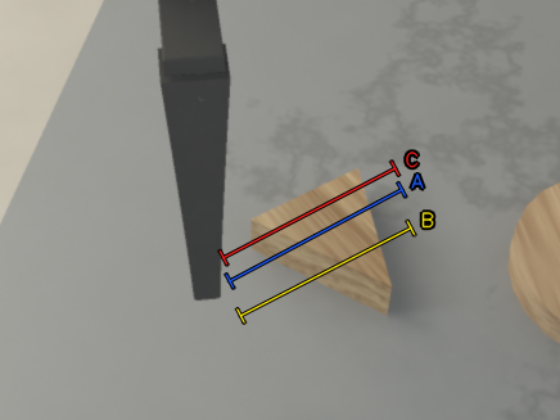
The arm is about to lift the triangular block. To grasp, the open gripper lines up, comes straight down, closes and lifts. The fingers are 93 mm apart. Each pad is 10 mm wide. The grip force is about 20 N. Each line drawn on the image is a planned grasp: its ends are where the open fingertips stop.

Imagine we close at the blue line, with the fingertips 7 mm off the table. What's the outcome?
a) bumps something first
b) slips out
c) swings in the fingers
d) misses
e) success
e
